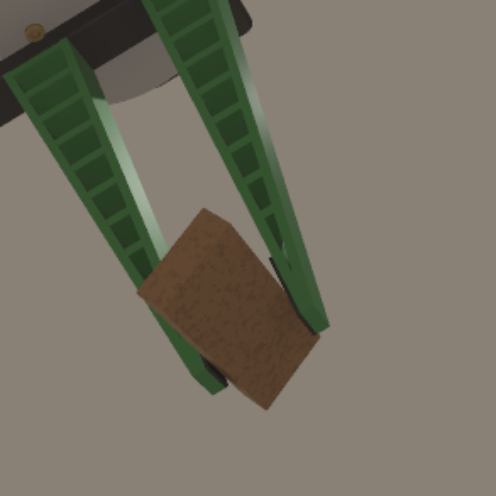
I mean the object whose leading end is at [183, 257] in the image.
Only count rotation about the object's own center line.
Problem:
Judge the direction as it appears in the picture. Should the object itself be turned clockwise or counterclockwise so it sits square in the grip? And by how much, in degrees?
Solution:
27 degrees clockwise

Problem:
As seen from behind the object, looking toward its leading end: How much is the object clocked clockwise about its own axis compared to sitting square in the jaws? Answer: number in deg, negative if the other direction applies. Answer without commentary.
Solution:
27
